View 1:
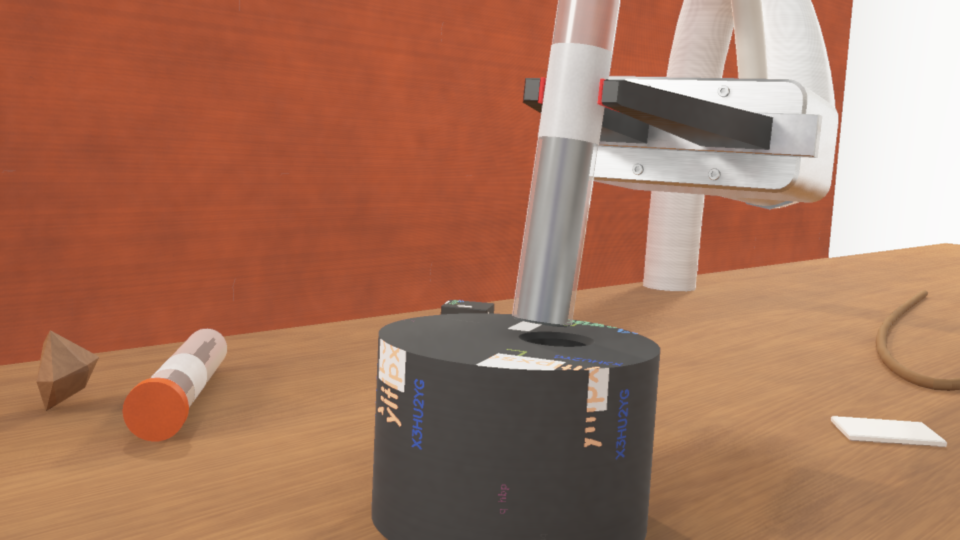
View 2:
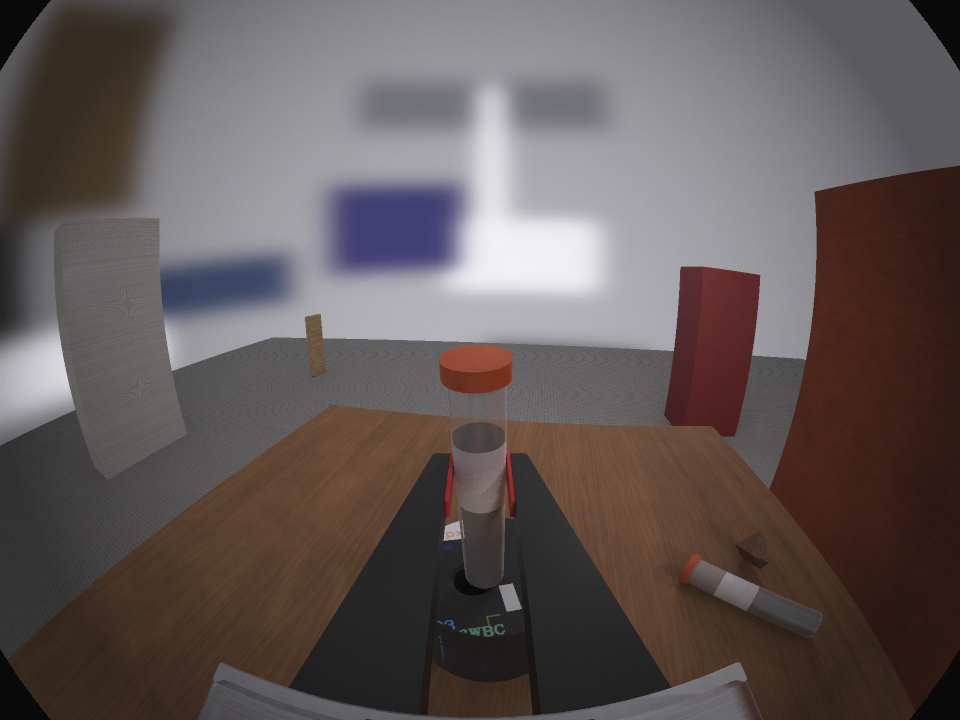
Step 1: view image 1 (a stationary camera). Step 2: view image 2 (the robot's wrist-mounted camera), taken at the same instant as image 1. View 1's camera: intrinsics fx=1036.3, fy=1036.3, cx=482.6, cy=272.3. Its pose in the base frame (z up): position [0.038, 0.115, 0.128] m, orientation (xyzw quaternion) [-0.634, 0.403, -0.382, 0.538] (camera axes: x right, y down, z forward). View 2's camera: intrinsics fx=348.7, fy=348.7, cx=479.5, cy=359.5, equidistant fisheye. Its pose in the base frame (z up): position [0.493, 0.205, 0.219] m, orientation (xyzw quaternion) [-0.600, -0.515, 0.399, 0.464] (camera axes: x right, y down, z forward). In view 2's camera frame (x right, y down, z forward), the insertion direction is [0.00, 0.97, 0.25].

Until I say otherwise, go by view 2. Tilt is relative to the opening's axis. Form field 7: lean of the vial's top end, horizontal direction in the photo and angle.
Left, 2°
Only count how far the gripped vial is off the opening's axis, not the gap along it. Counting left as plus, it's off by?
-6.2 mm
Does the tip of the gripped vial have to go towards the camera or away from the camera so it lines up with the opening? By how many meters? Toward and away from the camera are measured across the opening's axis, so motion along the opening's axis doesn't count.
0.0002 m away
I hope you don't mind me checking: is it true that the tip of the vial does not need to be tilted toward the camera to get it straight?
No
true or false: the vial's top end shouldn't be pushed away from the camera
false
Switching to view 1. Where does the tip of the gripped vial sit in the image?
[541, 322]
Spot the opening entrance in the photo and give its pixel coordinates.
[556, 338]
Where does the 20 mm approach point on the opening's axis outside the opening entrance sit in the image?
[560, 280]
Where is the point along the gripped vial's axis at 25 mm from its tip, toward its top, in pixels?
[552, 249]
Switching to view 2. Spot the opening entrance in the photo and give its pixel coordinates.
[473, 578]
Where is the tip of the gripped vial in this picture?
[484, 573]
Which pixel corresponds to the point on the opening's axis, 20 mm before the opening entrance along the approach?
[472, 555]
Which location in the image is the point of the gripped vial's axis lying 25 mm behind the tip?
[483, 547]
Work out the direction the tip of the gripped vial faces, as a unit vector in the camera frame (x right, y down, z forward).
[0.03, 0.93, 0.38]
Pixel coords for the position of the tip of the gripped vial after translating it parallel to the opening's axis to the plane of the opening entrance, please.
[484, 579]
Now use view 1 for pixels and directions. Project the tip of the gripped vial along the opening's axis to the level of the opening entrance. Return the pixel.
[540, 336]
